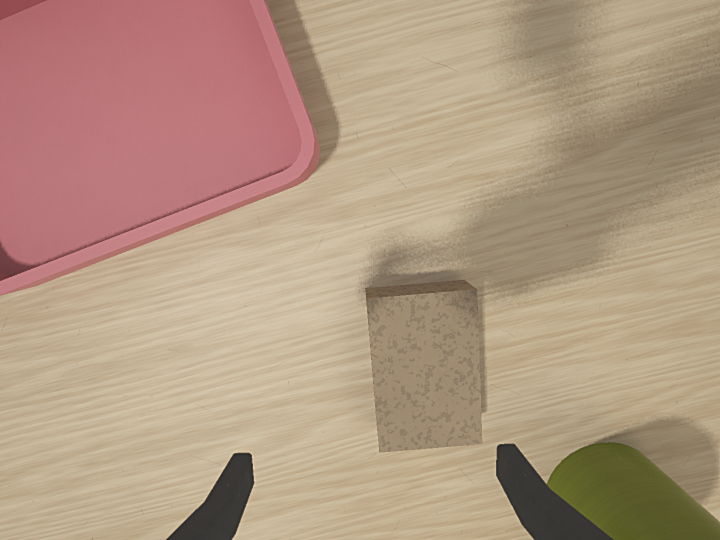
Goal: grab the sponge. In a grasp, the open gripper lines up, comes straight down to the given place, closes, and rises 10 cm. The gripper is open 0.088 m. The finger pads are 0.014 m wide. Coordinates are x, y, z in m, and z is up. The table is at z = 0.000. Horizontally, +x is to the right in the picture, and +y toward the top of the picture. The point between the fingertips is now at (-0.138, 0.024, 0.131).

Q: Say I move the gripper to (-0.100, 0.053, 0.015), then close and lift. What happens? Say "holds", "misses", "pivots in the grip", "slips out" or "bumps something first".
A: holds

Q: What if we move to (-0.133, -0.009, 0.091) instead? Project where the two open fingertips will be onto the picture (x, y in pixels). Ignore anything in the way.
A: (287, 476) and (472, 470)

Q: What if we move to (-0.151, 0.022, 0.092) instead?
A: (245, 416) and (437, 410)

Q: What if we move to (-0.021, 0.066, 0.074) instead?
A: (520, 312) and (700, 306)

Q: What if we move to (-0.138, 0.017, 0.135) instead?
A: (251, 493) and (499, 485)

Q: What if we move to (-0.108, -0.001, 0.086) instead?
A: (340, 453) and (522, 447)

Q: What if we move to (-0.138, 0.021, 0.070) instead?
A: (283, 395) and (454, 389)

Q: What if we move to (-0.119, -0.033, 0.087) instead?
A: (317, 512) and (495, 506)

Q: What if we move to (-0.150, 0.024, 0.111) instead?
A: (235, 438) and (450, 430)
